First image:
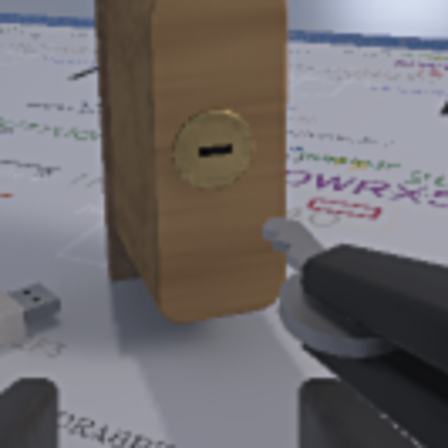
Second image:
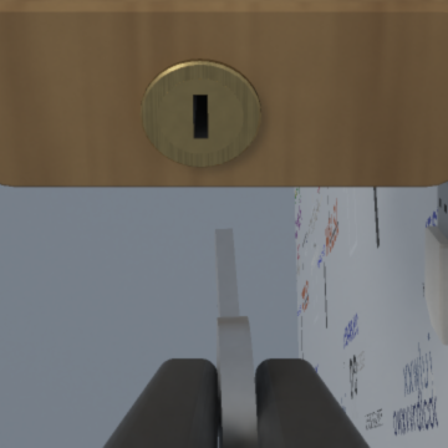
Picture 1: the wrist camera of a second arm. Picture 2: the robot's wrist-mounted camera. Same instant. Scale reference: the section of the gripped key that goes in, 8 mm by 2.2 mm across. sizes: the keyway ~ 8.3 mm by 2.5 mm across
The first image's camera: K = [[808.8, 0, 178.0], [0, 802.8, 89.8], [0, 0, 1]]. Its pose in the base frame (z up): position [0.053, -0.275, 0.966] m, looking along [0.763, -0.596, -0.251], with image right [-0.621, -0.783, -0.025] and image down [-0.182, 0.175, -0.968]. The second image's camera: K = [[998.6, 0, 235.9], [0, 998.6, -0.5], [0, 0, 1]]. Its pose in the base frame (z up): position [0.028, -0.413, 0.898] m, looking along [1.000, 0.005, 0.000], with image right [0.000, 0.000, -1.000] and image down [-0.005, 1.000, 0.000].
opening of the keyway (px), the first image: (215, 150)
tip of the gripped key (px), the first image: (274, 222)
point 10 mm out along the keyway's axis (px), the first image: (229, 164)
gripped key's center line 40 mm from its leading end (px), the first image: (373, 336)
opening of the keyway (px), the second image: (200, 116)
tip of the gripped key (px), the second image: (223, 240)
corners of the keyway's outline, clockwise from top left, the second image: (192, 94), (207, 94), (208, 138), (193, 138)
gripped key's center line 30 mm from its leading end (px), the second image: (234, 418)
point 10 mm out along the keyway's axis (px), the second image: (198, 148)
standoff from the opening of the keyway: 34.5 mm
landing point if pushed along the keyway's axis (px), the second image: (225, 111)
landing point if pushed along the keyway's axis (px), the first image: (219, 166)
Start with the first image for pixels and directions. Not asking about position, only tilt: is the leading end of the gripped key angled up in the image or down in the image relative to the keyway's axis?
up
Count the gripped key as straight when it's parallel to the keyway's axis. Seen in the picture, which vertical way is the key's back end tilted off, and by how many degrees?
Down, 3°
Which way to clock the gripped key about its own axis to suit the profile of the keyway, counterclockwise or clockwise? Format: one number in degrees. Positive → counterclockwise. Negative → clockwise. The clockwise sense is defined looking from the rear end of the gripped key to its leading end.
0
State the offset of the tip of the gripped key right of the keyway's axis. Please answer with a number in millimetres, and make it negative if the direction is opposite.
+1.1
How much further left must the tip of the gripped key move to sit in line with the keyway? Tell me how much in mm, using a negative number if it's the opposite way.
+1.1
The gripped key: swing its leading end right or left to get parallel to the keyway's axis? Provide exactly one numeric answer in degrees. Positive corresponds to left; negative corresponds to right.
+1
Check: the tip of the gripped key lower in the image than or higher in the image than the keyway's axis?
lower
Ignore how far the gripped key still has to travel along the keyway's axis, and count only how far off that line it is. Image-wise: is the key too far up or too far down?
Too far down
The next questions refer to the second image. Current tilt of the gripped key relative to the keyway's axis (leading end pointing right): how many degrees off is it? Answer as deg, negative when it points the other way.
-3
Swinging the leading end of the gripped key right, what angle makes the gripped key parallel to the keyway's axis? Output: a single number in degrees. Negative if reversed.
+3
